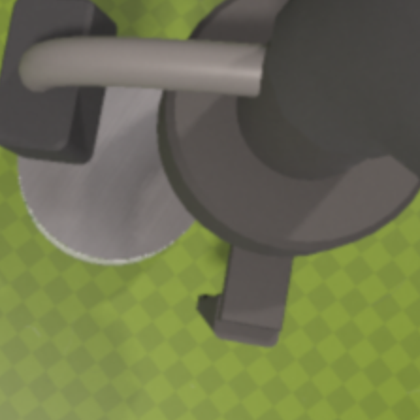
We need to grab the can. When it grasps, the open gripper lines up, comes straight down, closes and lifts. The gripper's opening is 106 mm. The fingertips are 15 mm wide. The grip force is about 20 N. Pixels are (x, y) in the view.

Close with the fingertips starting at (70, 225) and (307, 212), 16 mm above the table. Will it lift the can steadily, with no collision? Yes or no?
No
